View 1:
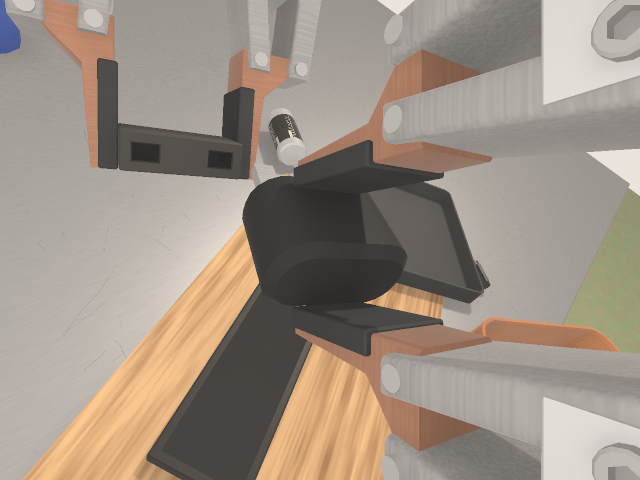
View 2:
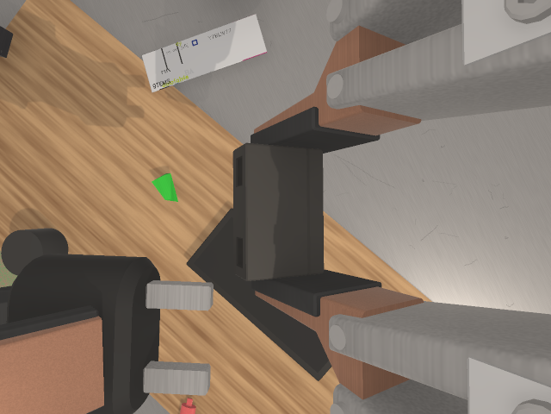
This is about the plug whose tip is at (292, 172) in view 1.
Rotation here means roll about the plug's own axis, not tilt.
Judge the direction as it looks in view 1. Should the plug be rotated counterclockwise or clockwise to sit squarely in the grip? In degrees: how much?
Counterclockwise, 2°
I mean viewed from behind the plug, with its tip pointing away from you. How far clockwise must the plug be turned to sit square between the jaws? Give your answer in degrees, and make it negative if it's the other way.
-2
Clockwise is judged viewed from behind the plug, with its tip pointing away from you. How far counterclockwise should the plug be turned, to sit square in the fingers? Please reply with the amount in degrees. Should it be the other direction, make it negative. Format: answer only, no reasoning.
+2
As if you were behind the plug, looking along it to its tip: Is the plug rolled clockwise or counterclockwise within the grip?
Clockwise
